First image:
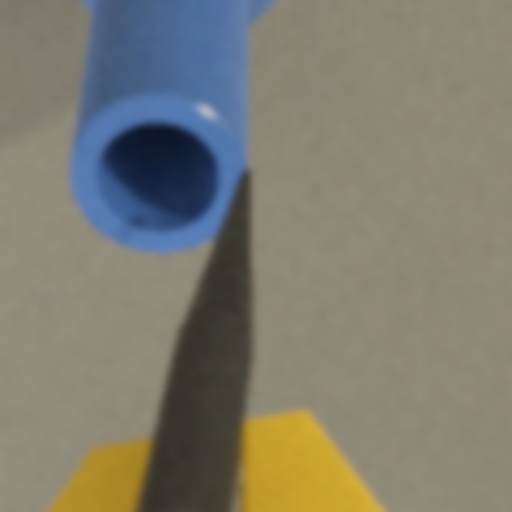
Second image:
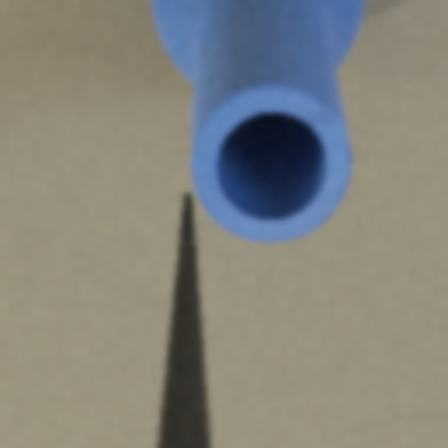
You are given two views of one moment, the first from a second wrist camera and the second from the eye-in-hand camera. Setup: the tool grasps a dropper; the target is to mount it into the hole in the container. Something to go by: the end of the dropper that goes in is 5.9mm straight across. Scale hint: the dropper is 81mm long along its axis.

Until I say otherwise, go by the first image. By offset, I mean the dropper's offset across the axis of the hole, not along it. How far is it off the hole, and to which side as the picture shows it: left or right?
9 mm to the right
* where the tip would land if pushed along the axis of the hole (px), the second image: (188, 177)
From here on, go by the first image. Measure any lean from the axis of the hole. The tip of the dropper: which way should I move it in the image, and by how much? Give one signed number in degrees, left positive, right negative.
4°
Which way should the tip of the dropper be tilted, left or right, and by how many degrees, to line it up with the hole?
Left, 4 degrees
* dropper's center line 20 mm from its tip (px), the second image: (186, 312)
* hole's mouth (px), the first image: (158, 177)
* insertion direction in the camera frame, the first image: [0.00, -0.64, 0.77]
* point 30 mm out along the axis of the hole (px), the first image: (146, 341)
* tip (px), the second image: (188, 196)
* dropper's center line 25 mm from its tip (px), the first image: (231, 257)
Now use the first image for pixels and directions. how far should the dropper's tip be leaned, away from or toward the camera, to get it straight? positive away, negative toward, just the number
-12°
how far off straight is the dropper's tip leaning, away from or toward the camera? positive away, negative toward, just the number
+12°
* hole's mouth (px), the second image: (271, 167)
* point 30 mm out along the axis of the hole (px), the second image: (280, 284)
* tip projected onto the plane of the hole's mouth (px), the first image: (246, 149)
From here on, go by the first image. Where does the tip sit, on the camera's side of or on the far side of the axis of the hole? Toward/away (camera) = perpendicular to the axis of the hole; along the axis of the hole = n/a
camera's side
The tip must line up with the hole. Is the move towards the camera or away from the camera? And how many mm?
4 mm away
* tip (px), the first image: (246, 174)
